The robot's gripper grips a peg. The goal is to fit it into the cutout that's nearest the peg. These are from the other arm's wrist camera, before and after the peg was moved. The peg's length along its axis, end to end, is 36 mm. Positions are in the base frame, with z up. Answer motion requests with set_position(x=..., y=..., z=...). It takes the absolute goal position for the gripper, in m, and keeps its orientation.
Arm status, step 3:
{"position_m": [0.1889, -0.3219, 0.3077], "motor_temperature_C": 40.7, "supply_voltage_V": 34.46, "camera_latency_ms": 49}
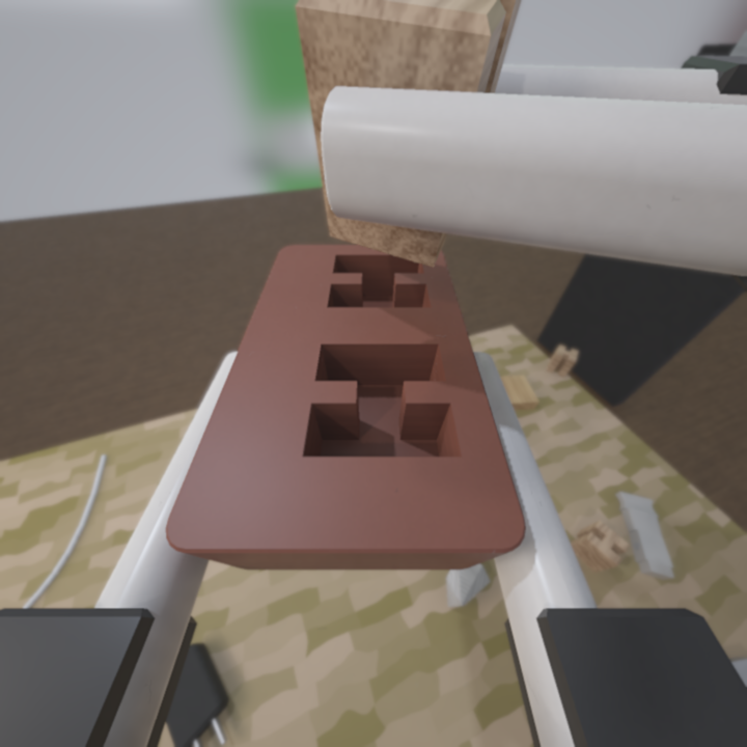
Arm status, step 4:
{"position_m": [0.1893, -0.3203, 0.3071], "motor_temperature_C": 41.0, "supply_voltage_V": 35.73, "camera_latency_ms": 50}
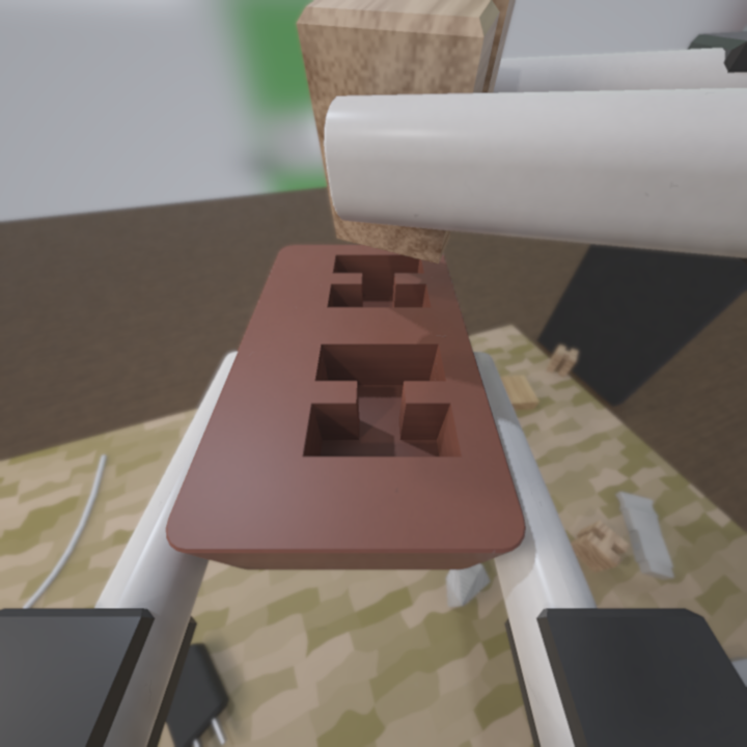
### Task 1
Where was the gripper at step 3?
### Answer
[0.1889, -0.3219, 0.3077]
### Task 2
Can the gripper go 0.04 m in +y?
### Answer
set_position(x=0.1893, y=-0.2803, z=0.3071)
